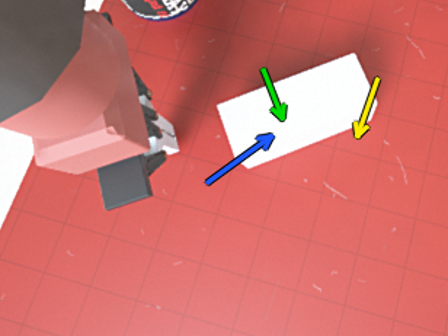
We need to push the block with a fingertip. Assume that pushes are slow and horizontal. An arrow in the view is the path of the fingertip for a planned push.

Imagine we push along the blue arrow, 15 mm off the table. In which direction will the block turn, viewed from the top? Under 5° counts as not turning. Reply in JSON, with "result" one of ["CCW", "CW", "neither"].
{"result": "neither"}
